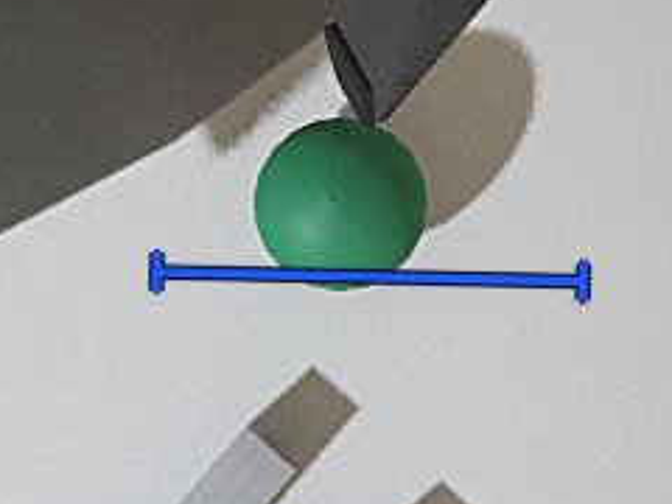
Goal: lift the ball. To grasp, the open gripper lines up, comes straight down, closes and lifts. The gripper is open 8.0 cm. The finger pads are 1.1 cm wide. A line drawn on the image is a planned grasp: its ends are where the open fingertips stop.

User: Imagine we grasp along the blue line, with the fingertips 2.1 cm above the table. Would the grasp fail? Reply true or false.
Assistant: true
